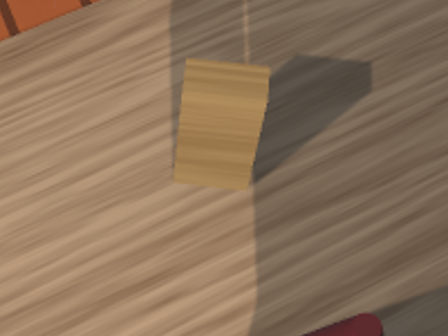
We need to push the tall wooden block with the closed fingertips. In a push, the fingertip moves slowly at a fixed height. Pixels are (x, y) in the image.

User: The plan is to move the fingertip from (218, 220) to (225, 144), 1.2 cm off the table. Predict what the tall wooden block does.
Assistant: It slides, and turns counterclockwise by about 65° (seen from above).
